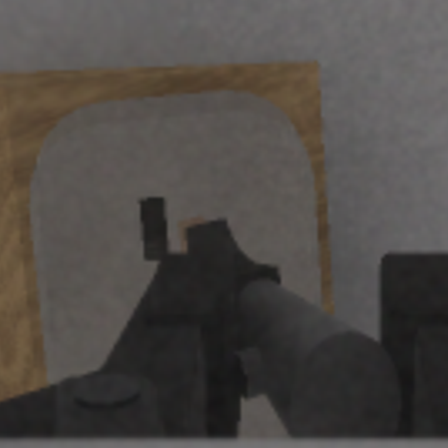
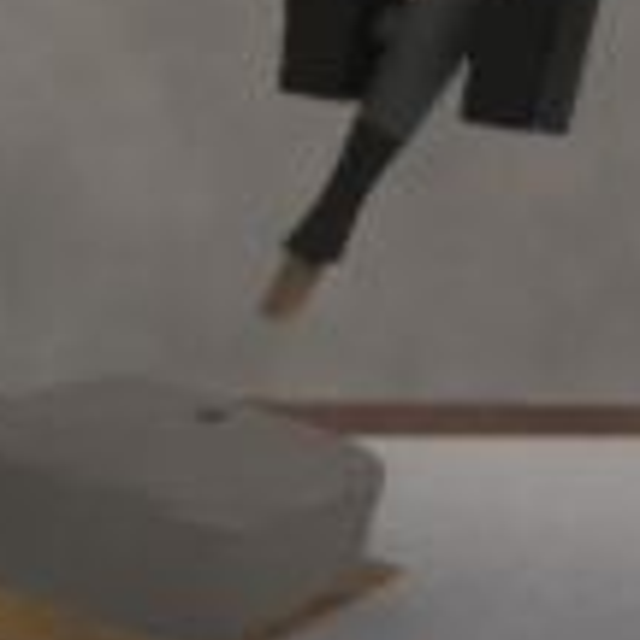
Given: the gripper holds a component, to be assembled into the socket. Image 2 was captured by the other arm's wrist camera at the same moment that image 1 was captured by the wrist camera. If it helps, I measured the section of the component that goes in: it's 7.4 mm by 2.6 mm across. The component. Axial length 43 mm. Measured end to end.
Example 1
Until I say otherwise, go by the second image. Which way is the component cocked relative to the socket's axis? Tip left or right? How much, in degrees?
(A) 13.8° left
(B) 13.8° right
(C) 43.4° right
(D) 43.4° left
A
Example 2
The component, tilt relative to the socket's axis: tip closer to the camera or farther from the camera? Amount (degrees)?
farther, 5.2°
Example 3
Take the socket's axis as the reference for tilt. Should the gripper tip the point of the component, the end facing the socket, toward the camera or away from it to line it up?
Toward the camera
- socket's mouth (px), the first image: (154, 229)
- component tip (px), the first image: (189, 246)
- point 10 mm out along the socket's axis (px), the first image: (155, 257)
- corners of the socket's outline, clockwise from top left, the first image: (139, 198), (164, 196), (169, 259), (144, 261)
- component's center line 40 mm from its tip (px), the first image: (331, 391)
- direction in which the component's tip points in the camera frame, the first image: [-0.37, -0.16, 0.91]
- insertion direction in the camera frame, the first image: [-0.12, -0.18, 0.98]
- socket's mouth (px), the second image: (208, 414)
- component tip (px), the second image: (276, 314)
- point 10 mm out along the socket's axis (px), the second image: (232, 326)
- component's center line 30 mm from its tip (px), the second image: (414, 72)
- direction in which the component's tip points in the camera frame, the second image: [-0.49, 0.85, 0.19]
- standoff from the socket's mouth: 12 mm
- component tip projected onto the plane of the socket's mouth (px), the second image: (246, 423)
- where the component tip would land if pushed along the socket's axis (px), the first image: (185, 212)
